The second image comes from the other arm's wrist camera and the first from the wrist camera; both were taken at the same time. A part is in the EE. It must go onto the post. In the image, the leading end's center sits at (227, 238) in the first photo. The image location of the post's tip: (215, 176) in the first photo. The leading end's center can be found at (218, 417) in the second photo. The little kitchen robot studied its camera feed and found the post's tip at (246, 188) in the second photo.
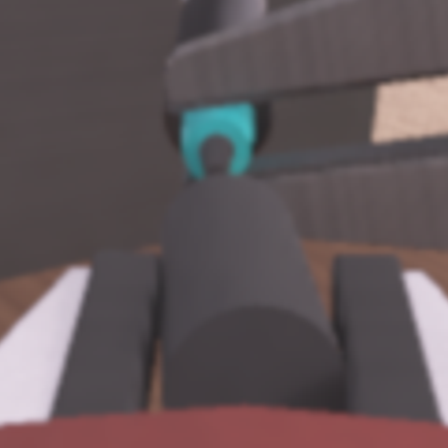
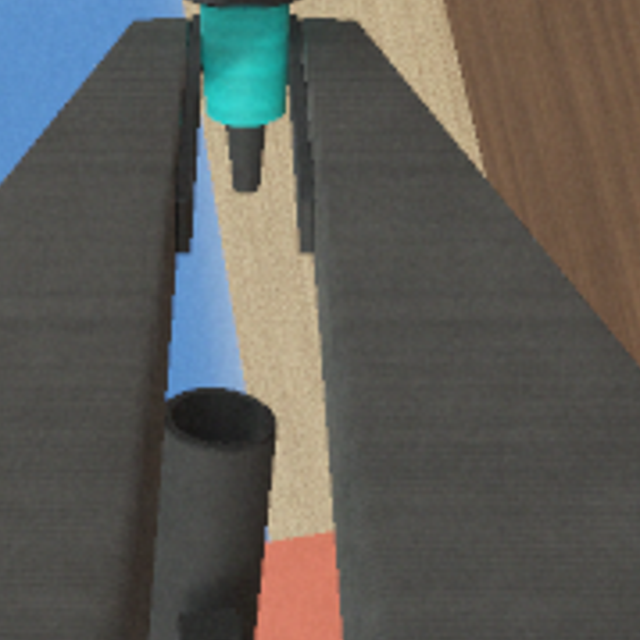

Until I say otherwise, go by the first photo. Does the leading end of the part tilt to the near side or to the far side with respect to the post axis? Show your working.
If it were straight, the part would be seen about 23° from end-on
It's seen about 17° from end-on
Its rear end leans 23 - 17 = 6° to the near side, so its leading end points to the far side
=> Far side
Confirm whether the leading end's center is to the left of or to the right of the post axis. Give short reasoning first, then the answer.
Leading end at (227, 238), post at (215, 176)
Gap along the axis ≈ 28.6 mm
Pushed straight on, it lands at (228, 147)
Its miss has a component of 12.0 px right
Scale that way ≈ 7.98 px/mm
Offset = 12.0 / 7.98 = 1.5 mm
=> Right
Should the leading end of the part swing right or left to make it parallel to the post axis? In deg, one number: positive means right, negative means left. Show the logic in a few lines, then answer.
Leading end at (227, 238)
30 mm back along its center line: (247, 347)
If it were straight, that would be at (225, 385)
The difference has a component of 20.8 px right
At about 12.3 px/mm, that's 20.8 / 12.3 = 1.7 mm
Its rear end leans asin(1.7 / 30) = 3° that way, so its leading end points left
=> 3
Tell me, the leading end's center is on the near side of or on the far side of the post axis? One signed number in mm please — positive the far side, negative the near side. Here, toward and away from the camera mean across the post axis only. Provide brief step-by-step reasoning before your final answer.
The first photo: leading end at (227, 238), post at (215, 176)
The second photo: leading end at (218, 417), post at (246, 188)
Let g be the gap along the axis, d the offset away from the first photo's camera, and s the offset to the right in the first photo
s ≈ 1.5 mm
In the first photo it looks 6.3 mm out along the axis: 0.35 g + 0.94 d - 0.01 s = 6.3
In the second photo it looks 26.6 mm out along the axis: 0.89 g - 0.08 d + 0.44 s = 26.6
Solving: g = 28.8 mm, d = -4.0 mm
=> -4.0
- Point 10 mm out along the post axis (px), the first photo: (214, 206)
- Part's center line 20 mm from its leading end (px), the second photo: (204, 565)
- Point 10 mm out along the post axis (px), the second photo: (247, 266)
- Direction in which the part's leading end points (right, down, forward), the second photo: [0.09, -0.97, -0.23]
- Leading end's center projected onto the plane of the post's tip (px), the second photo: (214, 197)
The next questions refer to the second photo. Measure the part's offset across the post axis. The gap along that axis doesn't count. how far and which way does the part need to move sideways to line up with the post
3.6 mm right
